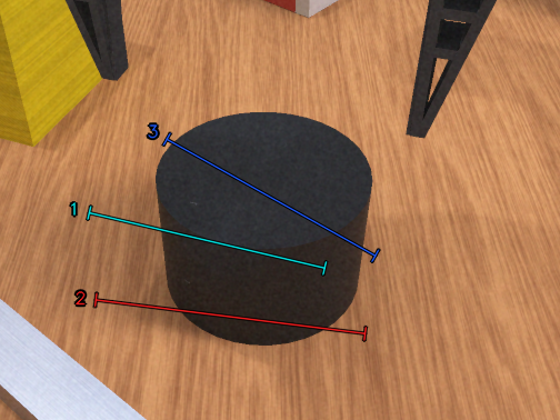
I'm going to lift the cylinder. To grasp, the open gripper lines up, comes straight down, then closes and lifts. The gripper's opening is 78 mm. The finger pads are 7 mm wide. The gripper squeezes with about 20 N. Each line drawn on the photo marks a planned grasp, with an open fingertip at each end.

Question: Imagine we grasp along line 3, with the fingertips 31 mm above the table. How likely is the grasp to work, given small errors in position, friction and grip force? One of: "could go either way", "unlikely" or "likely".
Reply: likely
